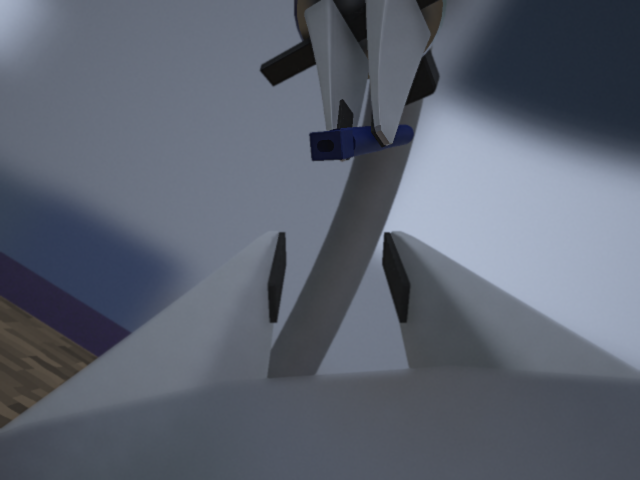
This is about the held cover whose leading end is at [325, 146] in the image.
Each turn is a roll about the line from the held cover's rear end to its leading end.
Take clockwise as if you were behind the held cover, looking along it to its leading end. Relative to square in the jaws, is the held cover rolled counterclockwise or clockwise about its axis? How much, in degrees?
16 degrees counterclockwise

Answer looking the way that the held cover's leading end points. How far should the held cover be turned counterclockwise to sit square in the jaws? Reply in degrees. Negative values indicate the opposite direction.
-16

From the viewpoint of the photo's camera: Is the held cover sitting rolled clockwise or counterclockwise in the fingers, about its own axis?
clockwise

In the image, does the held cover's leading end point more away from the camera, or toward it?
toward
